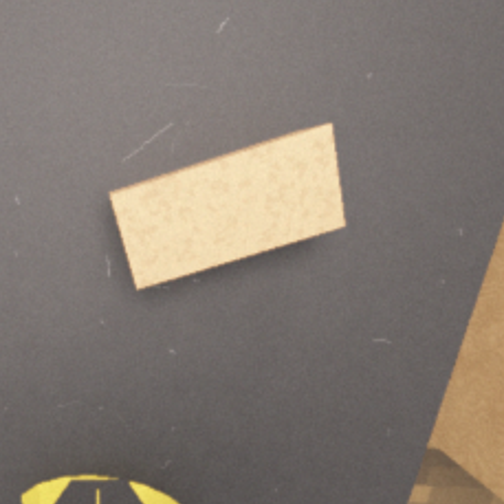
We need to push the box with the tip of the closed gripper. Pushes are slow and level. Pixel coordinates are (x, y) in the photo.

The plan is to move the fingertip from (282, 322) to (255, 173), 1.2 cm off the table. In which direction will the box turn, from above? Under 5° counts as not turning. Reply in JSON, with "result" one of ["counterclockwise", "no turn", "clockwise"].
{"result": "counterclockwise"}
